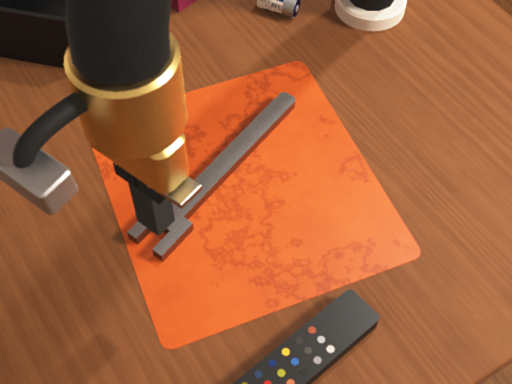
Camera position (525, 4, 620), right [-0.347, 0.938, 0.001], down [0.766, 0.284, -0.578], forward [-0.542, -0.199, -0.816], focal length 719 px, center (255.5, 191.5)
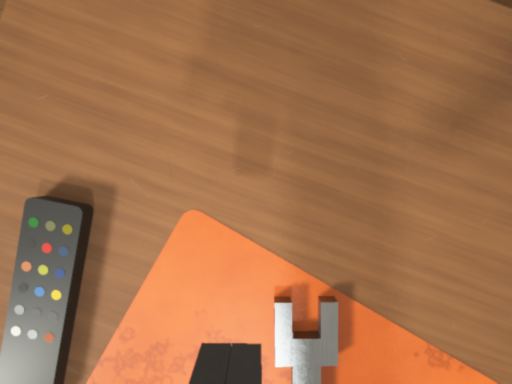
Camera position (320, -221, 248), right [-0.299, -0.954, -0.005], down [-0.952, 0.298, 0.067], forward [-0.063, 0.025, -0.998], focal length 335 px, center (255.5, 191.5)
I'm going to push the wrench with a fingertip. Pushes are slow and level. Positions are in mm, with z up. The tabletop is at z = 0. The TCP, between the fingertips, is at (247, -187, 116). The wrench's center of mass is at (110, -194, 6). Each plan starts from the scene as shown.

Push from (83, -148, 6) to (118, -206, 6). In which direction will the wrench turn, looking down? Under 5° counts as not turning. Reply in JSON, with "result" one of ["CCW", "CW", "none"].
{"result": "none"}

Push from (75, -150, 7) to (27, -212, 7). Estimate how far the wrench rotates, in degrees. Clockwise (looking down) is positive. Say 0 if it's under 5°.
-25

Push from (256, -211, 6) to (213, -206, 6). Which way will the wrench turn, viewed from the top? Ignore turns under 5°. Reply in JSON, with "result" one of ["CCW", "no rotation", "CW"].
{"result": "no rotation"}

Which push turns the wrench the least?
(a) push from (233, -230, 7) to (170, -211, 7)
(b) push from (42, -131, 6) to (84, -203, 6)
(a)
